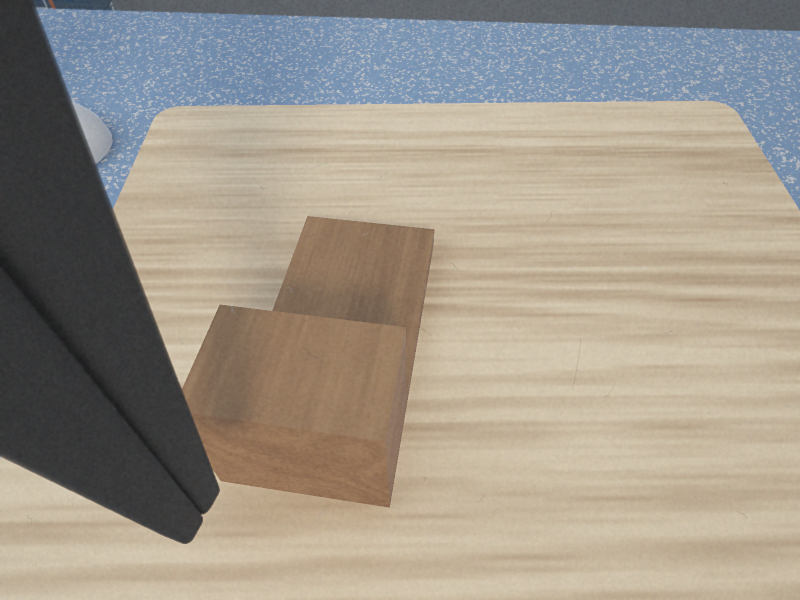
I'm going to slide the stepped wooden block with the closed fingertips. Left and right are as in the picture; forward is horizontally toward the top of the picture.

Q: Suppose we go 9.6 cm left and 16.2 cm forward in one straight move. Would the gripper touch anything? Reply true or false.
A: false
